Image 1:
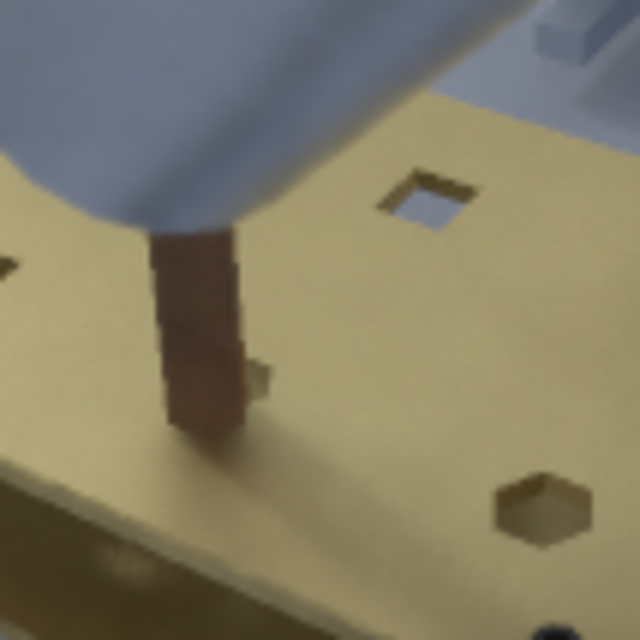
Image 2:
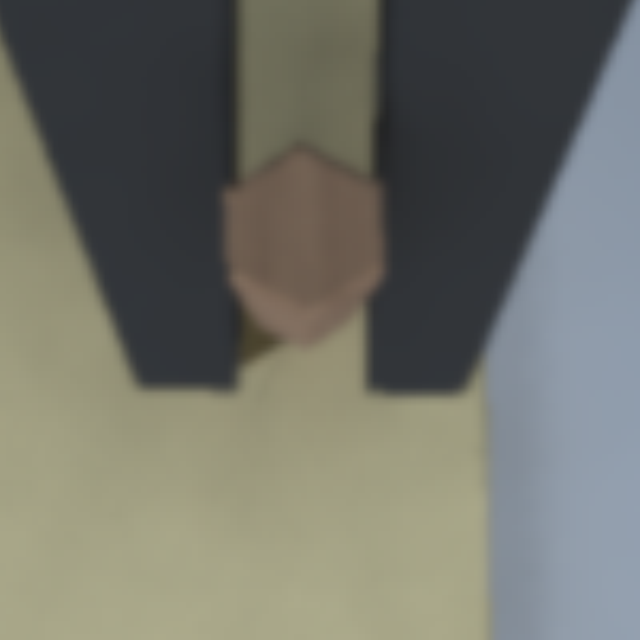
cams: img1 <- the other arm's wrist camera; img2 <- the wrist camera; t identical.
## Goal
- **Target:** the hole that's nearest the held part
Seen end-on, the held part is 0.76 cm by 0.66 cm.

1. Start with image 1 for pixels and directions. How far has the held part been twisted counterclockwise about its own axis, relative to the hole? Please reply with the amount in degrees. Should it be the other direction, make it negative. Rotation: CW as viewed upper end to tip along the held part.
+2
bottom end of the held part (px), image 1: x=208, y=413
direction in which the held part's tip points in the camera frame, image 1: [0.04, 0.79, 0.61]
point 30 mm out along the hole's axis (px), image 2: x=238, y=308
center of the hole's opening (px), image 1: x=231, y=381
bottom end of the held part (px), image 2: x=303, y=299

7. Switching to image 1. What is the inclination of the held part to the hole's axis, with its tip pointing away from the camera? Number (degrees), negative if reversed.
0

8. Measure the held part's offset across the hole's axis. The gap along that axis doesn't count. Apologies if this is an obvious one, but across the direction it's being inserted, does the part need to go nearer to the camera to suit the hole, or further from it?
further
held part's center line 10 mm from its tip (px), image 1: x=200, y=322
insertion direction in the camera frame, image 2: [-0.07, -0.06, 1.00]
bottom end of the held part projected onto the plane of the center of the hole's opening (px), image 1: x=208, y=415
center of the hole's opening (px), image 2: x=241, y=315
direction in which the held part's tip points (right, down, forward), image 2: [-0.04, -0.03, 1.00]
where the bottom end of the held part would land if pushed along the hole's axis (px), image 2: x=303, y=299

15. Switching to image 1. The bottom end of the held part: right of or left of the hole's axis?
left
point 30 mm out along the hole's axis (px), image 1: x=192, y=95
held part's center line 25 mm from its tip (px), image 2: x=304, y=279
